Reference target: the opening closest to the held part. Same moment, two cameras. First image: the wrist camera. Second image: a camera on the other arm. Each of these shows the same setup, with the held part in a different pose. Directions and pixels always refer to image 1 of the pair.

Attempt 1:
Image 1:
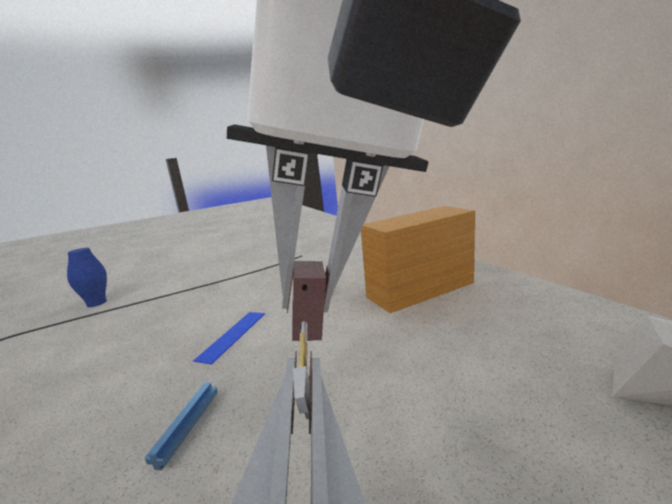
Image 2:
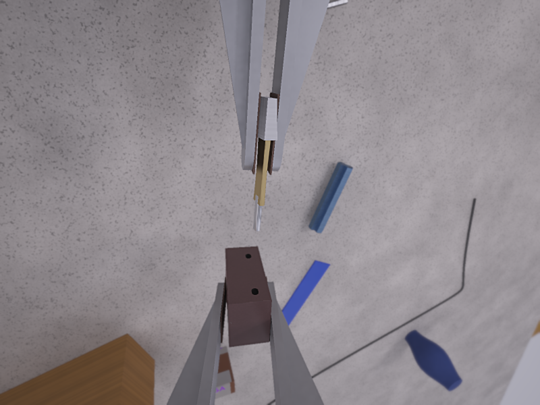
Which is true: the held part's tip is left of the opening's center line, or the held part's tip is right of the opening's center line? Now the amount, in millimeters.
Left, 1.1 mm
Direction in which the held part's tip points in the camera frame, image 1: [-0.07, -0.35, 0.93]
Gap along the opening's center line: 26.6 mm

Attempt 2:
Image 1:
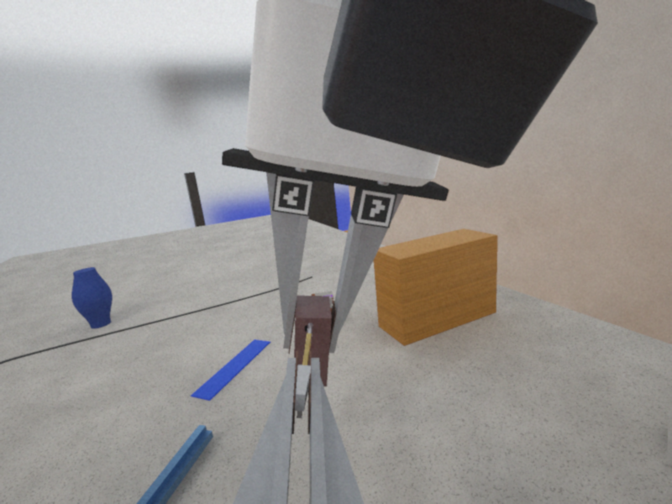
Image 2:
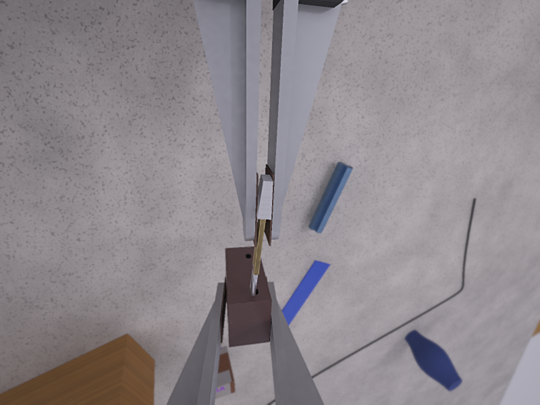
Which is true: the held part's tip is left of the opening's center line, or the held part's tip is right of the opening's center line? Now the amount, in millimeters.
Right, 1.5 mm
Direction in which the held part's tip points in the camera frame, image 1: [0.00, -0.31, 0.95]
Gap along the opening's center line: 1.4 mm

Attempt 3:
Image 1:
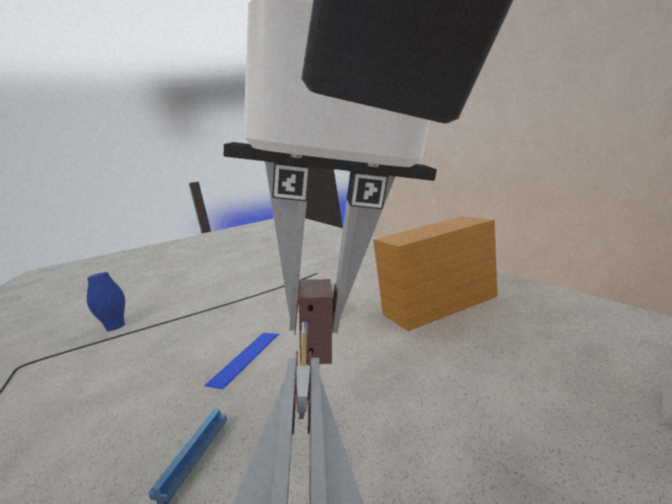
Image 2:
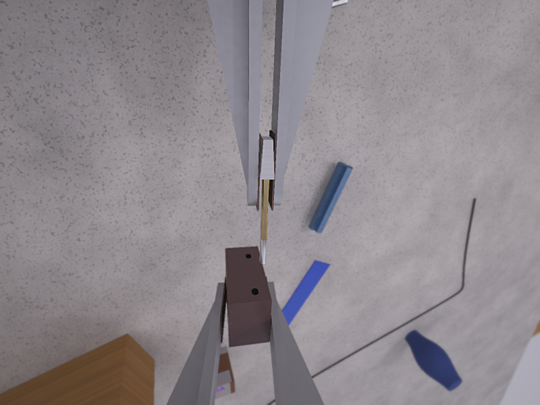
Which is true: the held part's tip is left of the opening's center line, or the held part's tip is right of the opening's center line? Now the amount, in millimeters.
Left, 3.0 mm
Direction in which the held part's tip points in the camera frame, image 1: [-0.08, -0.34, 0.94]
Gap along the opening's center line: 13.6 mm

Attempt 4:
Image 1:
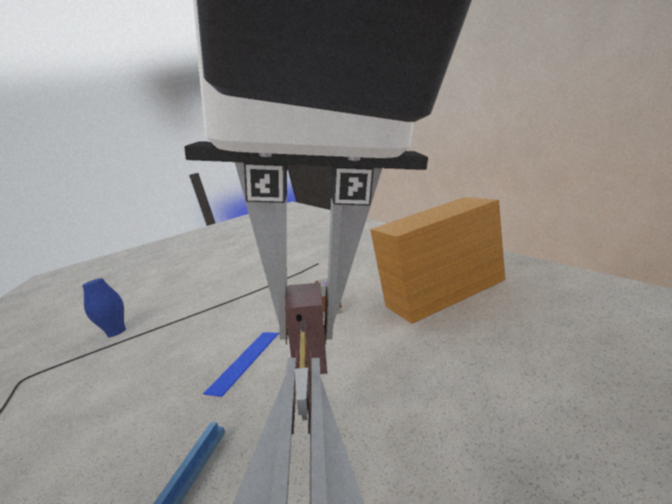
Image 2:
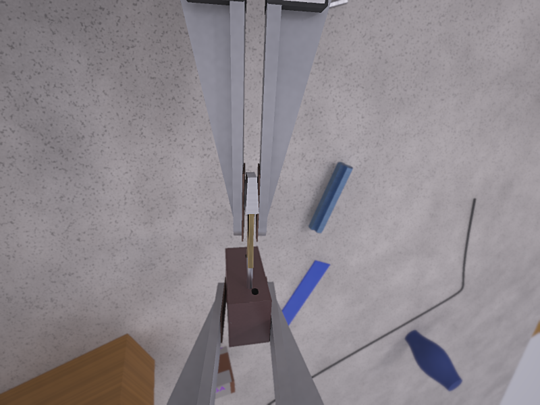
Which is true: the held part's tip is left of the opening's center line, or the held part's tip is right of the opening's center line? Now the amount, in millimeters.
Right, 2.4 mm
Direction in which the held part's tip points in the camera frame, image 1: [-0.08, -0.37, 0.92]
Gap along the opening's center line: 0.2 mm

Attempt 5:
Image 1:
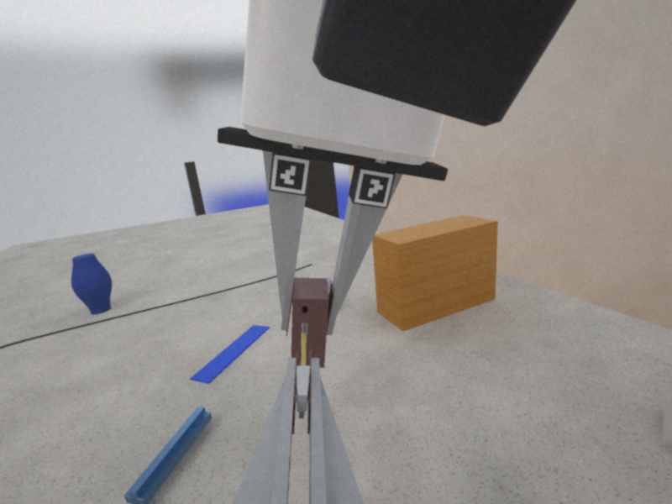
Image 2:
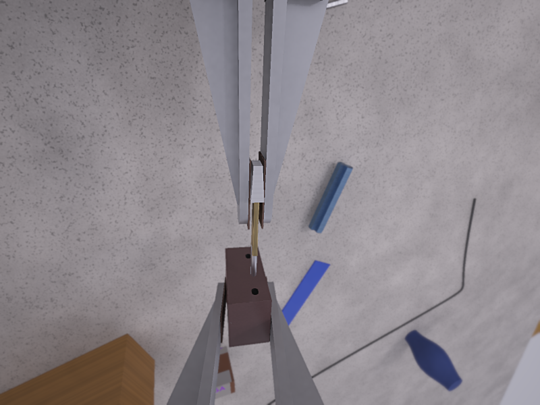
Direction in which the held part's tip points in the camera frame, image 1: [-0.08, -0.32, 0.94]
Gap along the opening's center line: 4.3 mm
